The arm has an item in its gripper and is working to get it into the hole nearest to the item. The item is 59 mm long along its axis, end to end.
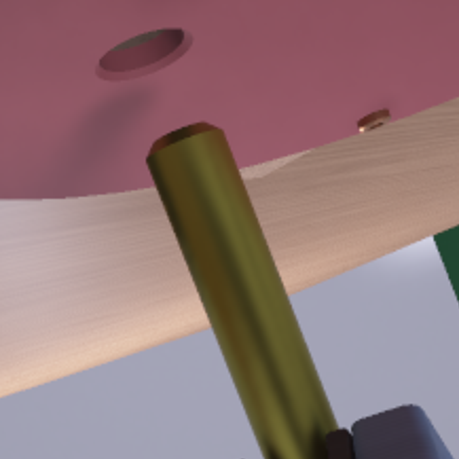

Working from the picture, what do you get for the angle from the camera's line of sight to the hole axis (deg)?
68
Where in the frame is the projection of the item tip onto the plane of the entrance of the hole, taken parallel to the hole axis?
[152, 60]
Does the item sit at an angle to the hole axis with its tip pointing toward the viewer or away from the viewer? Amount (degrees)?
7 degrees toward
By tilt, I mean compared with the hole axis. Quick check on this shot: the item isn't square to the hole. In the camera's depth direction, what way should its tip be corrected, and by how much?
Away from the camera, 7°
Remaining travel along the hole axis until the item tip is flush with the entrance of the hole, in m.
0.006 m
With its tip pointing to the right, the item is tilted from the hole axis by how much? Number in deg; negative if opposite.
-1
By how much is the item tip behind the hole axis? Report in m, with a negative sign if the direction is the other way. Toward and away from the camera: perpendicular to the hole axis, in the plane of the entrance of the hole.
0.001
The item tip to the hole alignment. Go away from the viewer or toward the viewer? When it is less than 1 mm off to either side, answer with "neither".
Toward
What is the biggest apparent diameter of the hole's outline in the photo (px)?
90
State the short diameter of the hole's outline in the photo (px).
35
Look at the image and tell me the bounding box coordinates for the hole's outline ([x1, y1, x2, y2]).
[101, 32, 186, 77]
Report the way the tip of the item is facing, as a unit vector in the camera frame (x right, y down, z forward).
[-0.37, -0.93, -0.05]
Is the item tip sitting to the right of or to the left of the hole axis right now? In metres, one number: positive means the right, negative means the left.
0.000
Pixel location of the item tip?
[179, 133]
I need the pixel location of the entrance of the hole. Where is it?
[144, 55]
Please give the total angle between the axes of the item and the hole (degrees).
7
